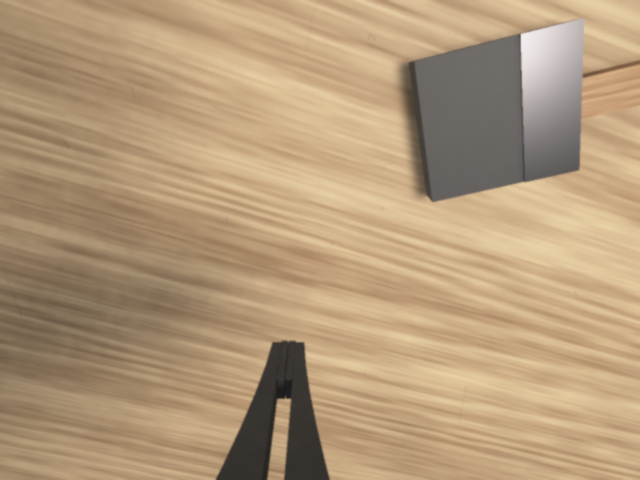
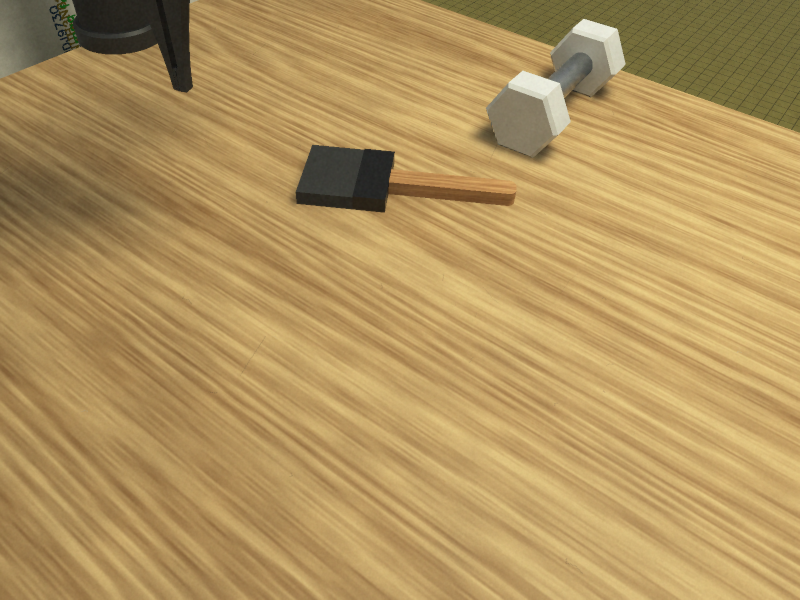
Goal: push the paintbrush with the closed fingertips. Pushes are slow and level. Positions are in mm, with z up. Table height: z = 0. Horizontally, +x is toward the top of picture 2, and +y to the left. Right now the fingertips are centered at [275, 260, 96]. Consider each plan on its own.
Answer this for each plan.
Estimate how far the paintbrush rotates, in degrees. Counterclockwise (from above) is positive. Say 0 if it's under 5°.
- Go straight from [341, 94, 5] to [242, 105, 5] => -48
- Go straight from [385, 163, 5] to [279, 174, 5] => 34
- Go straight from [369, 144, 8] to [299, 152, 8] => 21
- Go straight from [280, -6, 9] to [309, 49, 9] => 9
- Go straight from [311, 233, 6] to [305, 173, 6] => 0
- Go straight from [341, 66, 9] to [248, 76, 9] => -36
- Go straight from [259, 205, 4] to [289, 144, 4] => -13
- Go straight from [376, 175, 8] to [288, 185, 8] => 29
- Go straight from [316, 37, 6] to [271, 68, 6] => -21
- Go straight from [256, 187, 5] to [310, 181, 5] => -21
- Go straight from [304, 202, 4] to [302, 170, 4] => 0
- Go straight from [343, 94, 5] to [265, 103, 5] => -33
